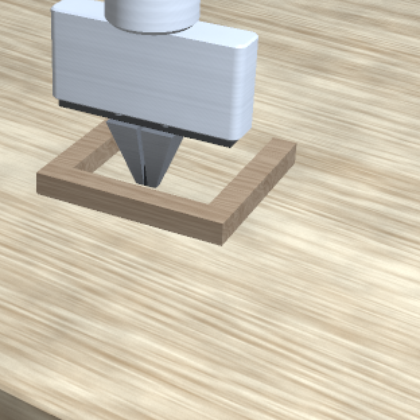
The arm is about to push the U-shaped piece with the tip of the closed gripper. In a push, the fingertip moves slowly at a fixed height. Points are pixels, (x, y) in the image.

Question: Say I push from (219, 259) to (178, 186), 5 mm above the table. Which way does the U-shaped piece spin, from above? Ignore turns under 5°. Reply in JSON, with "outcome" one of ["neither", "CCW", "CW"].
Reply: {"outcome": "CCW"}
